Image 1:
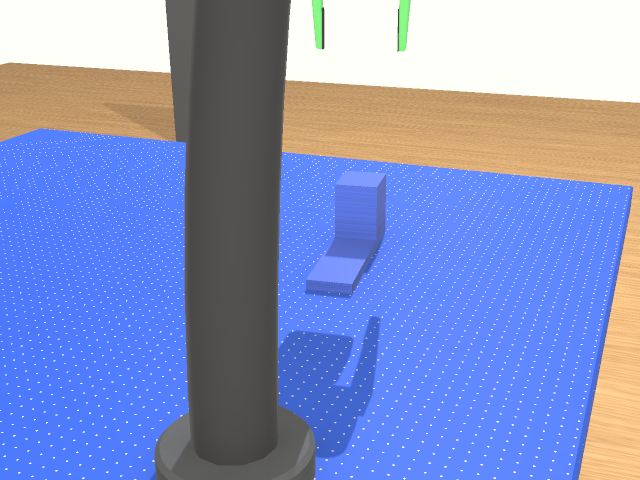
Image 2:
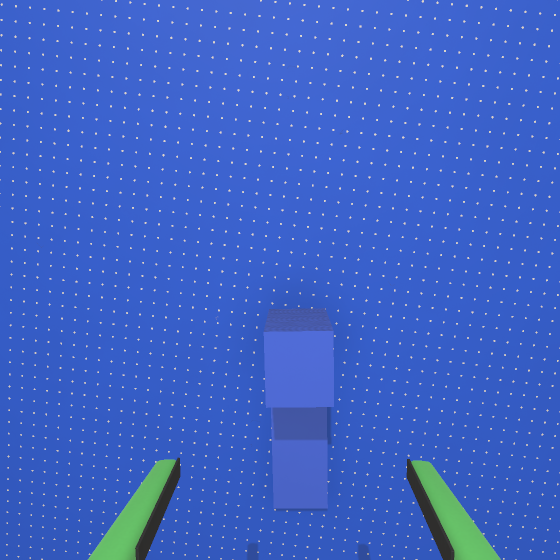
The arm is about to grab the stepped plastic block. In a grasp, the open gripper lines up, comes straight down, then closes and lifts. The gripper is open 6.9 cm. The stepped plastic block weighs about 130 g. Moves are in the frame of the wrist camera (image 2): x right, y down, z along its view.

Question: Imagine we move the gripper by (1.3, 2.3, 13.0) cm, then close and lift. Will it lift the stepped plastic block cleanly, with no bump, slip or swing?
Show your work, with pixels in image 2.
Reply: Open fingertips: (250, 412) and (364, 413)
Their height above the table: 5.4 cm
Way in: clear.
Between the pads: nothing. They close 0.3 cm to the side of it.
Answer: No.
